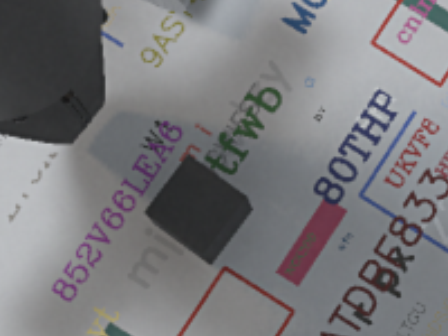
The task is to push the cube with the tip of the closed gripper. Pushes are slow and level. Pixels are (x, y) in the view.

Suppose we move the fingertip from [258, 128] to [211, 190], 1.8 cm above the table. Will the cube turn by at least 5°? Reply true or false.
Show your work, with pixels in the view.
In the view, it goes mostly down.
The center of mass is at [199, 210].
The push's line passes through the center of mass.
Pushing down, through the center of mass, slides it with almost no turn.
Answer: false
